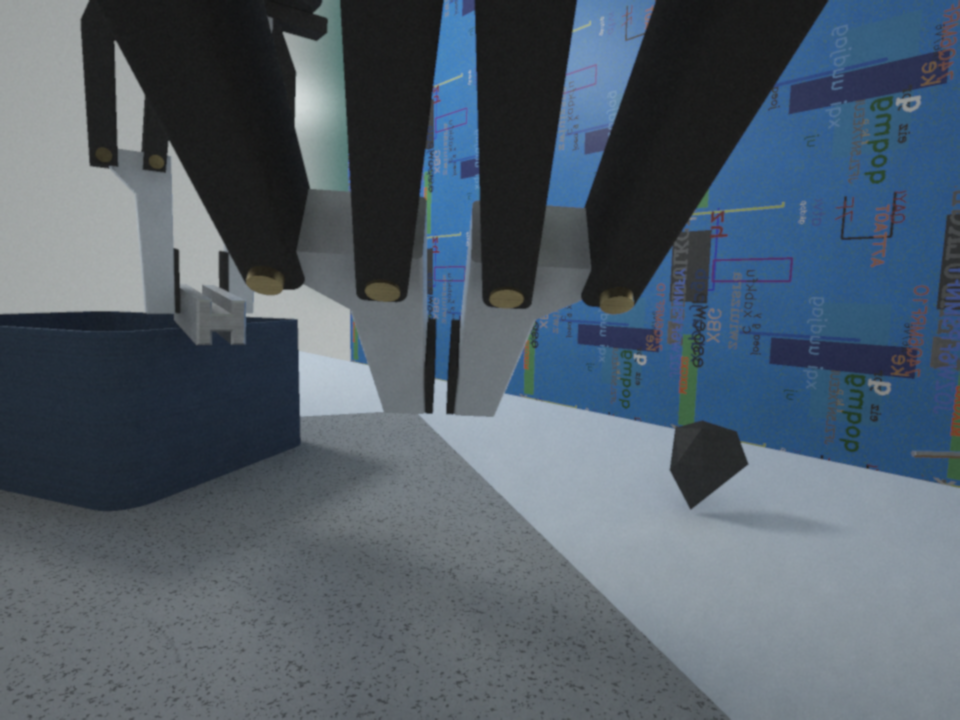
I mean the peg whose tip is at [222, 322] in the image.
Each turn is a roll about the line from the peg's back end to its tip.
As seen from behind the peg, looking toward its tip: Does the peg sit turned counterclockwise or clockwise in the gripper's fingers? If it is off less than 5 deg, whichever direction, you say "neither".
neither
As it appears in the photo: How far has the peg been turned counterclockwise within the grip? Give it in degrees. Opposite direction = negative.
-1
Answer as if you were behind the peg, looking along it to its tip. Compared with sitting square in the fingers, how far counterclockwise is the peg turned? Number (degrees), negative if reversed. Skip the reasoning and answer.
1
